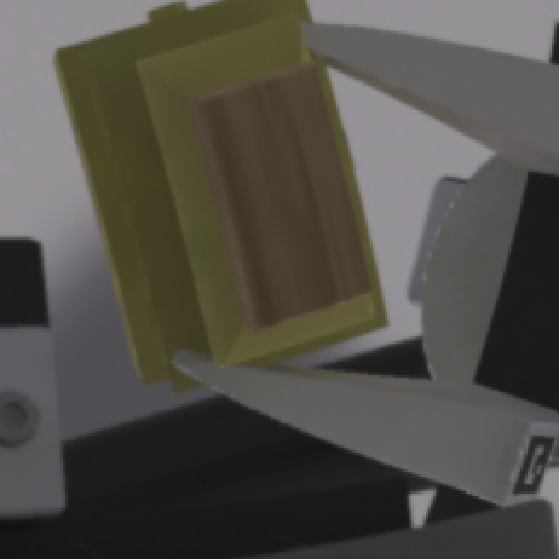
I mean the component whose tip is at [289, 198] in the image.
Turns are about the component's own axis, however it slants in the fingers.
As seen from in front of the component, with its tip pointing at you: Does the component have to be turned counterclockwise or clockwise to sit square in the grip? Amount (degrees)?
31° clockwise
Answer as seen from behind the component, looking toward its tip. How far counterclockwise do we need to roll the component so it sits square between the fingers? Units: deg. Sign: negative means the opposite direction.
31
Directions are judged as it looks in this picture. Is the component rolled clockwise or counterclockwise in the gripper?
counterclockwise
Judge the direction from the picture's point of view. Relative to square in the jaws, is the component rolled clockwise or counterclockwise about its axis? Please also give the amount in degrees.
31° counterclockwise
